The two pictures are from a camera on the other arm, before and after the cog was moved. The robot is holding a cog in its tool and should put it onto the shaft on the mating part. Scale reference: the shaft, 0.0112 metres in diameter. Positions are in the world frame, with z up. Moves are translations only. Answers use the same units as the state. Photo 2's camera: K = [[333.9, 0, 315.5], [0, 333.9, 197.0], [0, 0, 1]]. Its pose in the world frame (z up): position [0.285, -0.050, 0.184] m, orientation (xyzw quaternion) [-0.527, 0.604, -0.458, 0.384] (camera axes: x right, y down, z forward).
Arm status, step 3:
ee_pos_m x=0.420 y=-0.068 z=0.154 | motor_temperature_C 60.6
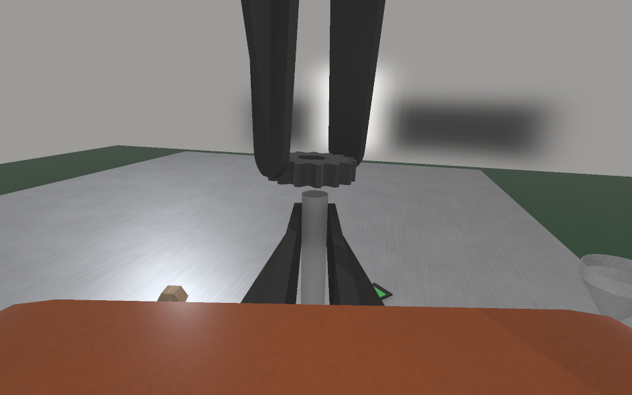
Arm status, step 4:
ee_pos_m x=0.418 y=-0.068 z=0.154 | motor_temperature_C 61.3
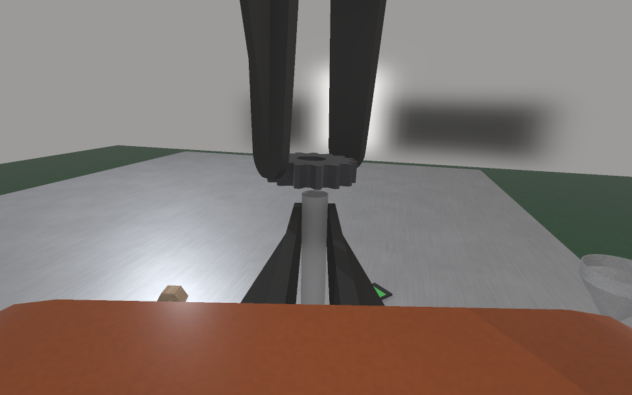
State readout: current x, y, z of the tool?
x=0.418 y=-0.068 z=0.154
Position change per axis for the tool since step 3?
x=-0.002 y=0.000 z=0.000
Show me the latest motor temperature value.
61.3 C
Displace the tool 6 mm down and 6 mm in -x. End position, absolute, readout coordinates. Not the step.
x=0.412 y=-0.068 z=0.148
